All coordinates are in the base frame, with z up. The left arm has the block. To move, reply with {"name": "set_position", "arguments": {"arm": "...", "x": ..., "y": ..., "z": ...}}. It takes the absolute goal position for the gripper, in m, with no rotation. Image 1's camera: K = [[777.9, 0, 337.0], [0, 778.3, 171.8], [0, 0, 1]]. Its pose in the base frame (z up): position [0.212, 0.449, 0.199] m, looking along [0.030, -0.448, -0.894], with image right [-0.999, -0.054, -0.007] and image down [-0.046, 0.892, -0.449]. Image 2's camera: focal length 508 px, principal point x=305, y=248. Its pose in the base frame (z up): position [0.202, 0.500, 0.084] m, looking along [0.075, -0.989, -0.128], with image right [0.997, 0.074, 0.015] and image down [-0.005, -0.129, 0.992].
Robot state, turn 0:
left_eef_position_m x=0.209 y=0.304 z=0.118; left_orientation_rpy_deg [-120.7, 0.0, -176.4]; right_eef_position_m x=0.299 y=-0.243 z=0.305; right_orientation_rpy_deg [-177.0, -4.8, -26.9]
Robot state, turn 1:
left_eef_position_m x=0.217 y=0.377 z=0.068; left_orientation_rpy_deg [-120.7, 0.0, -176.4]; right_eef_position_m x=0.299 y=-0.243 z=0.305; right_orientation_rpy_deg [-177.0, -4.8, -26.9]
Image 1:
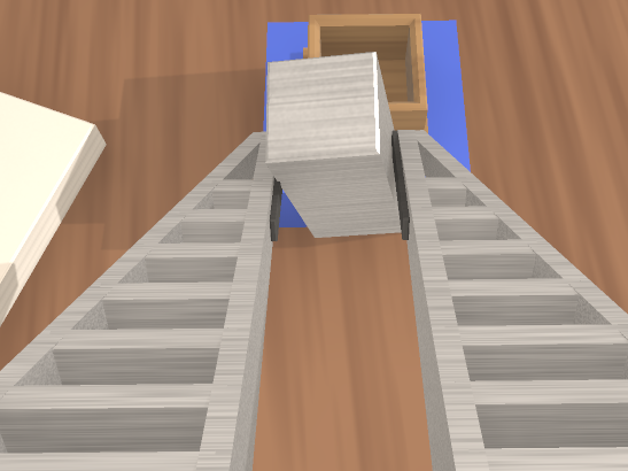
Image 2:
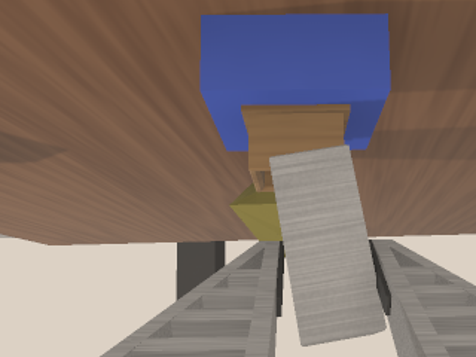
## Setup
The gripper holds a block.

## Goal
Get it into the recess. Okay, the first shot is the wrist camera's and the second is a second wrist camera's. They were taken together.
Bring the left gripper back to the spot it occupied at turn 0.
{"name": "set_position", "arguments": {"arm": "left", "x": 0.209, "y": 0.304, "z": 0.118}}
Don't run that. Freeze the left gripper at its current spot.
{"name": "set_position", "arguments": {"arm": "left", "x": 0.217, "y": 0.377, "z": 0.068}}
